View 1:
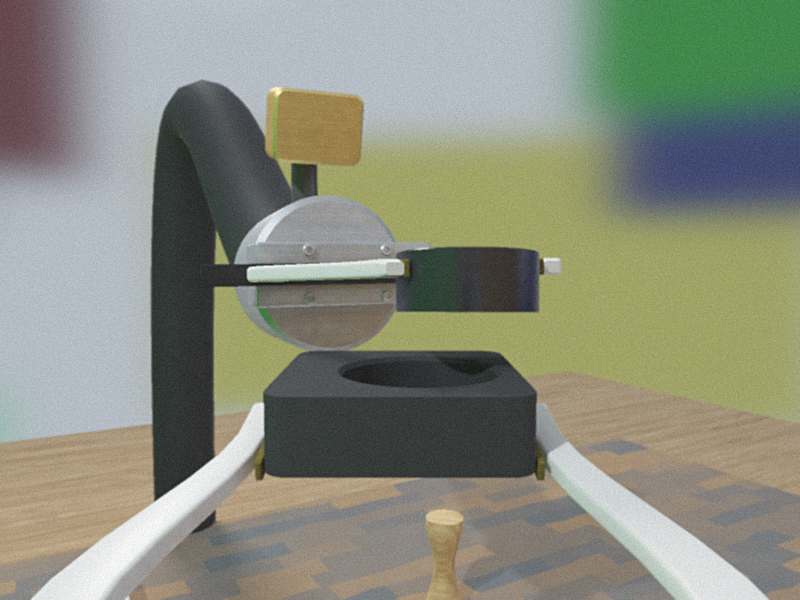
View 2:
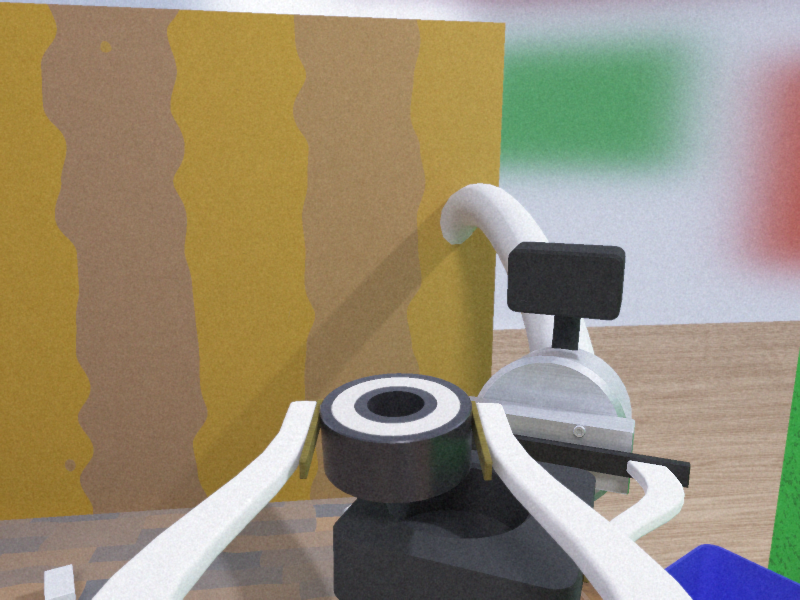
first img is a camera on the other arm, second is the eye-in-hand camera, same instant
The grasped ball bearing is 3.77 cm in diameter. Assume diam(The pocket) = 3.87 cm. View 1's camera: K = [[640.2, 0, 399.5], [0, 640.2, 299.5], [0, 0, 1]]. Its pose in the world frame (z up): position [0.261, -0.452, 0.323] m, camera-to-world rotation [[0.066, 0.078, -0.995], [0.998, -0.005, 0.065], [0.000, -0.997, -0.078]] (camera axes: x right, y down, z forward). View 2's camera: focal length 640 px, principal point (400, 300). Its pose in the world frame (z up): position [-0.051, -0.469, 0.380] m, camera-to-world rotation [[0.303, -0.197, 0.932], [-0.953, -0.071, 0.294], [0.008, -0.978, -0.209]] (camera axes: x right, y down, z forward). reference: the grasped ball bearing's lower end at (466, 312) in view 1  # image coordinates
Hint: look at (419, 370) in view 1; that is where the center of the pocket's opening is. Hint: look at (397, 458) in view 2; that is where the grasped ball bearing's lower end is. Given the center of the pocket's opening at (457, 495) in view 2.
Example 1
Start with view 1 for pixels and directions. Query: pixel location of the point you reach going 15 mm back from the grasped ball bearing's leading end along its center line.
(466, 255)
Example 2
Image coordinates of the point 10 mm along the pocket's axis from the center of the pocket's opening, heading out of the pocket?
(419, 330)
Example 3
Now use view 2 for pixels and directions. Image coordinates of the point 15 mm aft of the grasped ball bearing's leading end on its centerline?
(395, 405)
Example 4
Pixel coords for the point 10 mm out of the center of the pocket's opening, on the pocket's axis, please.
(458, 460)
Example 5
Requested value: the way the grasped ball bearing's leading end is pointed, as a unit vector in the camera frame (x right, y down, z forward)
[0.03, 0.95, 0.30]
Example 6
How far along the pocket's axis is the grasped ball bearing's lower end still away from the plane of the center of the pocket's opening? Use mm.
13.3 mm
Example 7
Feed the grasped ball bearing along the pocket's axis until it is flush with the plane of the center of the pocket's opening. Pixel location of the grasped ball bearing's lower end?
(397, 506)
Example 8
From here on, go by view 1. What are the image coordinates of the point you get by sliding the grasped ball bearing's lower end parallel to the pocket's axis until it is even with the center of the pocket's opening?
(466, 361)
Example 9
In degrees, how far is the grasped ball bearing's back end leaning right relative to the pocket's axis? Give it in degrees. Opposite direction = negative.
-0.2
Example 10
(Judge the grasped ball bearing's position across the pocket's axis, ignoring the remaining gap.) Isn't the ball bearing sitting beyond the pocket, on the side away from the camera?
Yes
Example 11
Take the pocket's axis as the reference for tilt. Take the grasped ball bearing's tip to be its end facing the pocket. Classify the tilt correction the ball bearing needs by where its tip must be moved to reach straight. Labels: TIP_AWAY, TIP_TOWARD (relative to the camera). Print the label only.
TIP_AWAY
